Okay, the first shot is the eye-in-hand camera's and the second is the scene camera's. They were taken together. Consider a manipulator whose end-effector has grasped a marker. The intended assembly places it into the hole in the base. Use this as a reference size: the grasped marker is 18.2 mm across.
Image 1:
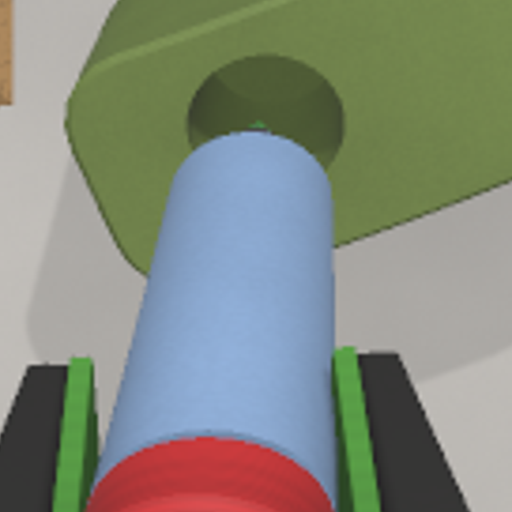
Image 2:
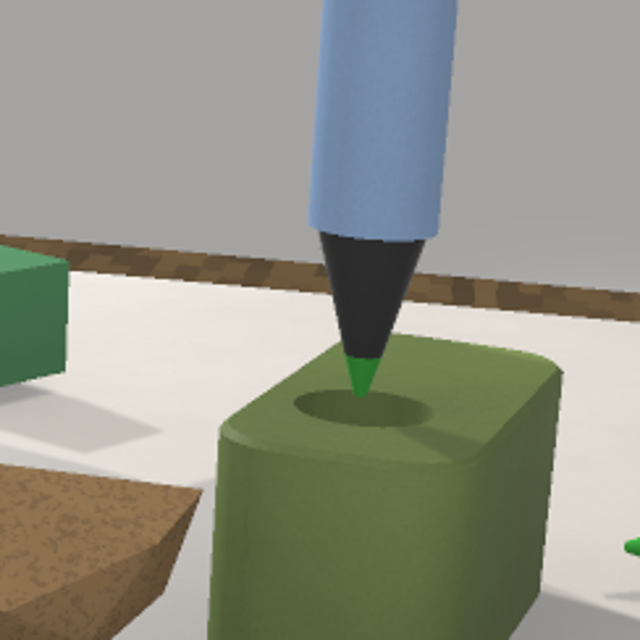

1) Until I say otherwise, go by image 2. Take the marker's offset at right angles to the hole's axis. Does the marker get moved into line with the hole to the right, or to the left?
right
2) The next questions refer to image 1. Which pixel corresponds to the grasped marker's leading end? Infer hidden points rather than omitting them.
(258, 129)
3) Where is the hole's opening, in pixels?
(265, 126)
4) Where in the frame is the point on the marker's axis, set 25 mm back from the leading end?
(250, 207)
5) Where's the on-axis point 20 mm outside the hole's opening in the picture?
(260, 186)
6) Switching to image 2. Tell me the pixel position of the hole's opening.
(364, 407)
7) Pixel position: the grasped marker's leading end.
(360, 395)
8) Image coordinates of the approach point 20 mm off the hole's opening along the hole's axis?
(375, 269)
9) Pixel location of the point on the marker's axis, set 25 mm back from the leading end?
(373, 220)
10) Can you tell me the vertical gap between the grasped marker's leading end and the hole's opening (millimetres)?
2
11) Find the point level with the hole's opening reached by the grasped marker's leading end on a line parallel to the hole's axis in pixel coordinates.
(359, 408)
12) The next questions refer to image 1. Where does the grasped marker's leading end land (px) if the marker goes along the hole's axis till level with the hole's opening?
(258, 124)
